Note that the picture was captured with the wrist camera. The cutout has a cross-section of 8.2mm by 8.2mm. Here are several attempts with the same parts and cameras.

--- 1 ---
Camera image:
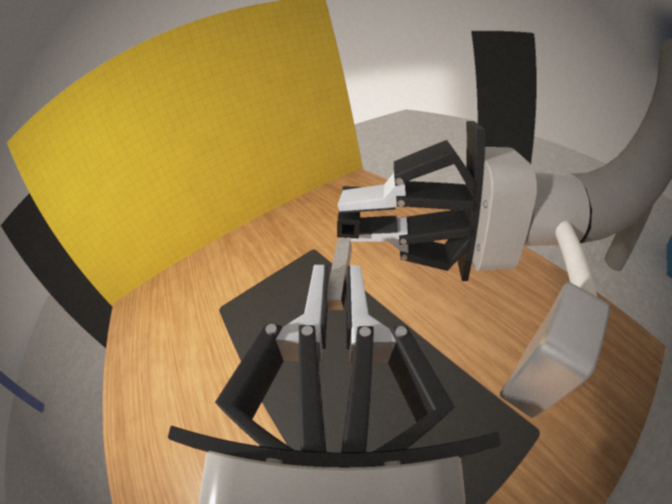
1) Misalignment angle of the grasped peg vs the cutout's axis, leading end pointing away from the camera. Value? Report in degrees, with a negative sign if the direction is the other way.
1
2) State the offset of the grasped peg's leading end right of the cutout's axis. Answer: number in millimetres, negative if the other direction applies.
-1.1
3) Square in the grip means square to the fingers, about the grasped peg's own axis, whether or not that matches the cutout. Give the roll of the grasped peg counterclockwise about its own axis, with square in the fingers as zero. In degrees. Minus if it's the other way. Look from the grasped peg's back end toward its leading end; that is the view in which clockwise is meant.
12
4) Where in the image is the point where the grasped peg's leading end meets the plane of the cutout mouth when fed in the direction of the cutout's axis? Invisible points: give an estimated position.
(346, 231)
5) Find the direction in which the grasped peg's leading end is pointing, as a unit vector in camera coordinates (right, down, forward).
[0.13, -0.64, 0.76]

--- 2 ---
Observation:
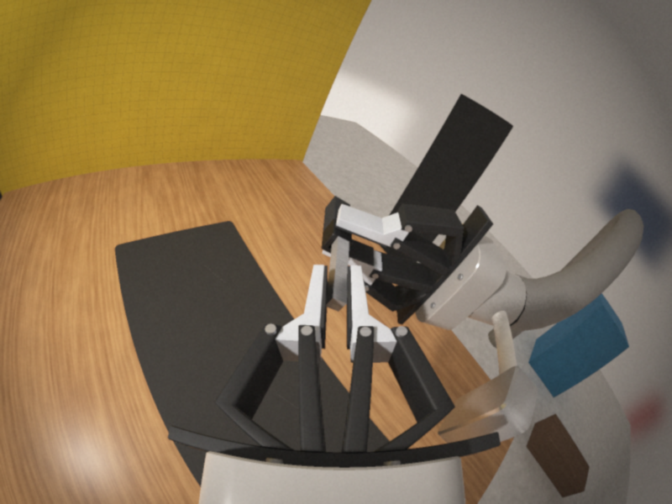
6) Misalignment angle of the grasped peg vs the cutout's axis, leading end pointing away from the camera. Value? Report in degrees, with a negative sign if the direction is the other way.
2
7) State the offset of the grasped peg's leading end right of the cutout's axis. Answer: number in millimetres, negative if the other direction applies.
2.4
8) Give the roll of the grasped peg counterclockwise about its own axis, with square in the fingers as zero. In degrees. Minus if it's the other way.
-30
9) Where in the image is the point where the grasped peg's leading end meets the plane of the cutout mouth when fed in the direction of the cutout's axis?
(340, 242)
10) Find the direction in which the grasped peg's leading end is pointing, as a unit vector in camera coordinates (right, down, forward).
[0.06, -0.64, 0.77]

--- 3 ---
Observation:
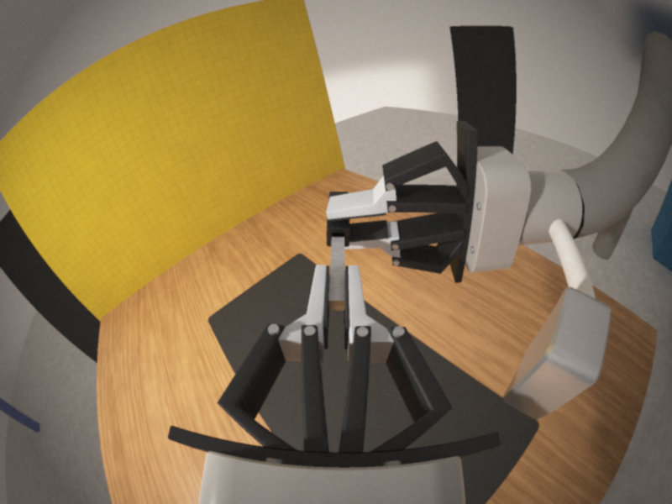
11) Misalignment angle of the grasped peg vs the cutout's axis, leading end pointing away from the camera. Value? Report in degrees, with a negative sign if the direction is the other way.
0
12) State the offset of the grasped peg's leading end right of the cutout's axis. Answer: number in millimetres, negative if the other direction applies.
0.0
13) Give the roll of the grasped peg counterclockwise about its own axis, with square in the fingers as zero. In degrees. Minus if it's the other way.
0
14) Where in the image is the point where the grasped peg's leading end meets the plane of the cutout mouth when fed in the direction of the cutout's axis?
(338, 238)
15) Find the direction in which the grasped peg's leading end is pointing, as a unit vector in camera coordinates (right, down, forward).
[0.02, -0.66, 0.75]

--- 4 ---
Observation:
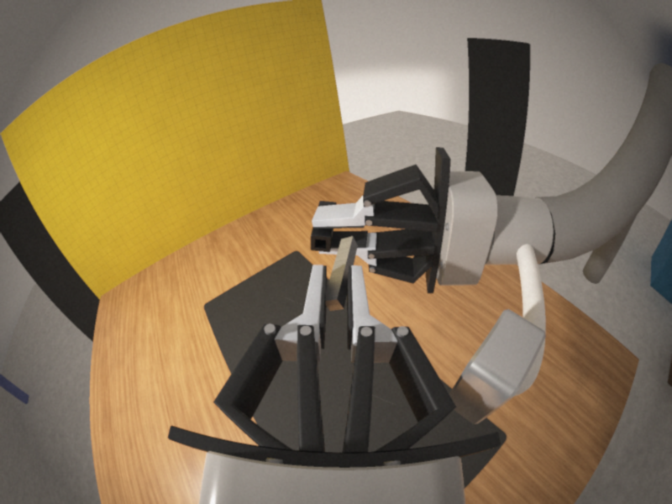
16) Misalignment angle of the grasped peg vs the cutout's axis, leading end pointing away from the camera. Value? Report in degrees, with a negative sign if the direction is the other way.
-1
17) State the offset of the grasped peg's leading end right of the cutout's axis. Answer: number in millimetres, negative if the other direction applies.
19.4
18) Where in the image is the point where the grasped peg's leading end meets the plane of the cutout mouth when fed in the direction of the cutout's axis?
(350, 225)
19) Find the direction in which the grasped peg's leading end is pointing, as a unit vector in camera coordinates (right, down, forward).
[0.20, -0.65, 0.73]
